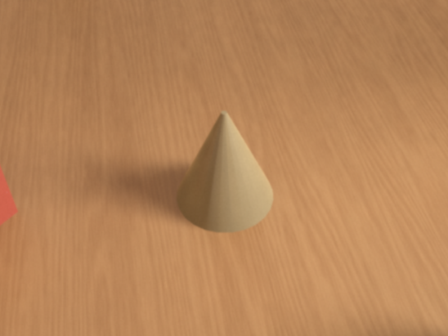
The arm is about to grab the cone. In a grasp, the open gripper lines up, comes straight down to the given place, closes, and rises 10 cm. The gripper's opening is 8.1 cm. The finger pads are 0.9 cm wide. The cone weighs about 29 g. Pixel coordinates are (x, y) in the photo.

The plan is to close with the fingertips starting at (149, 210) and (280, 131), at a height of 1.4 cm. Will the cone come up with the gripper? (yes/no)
yes
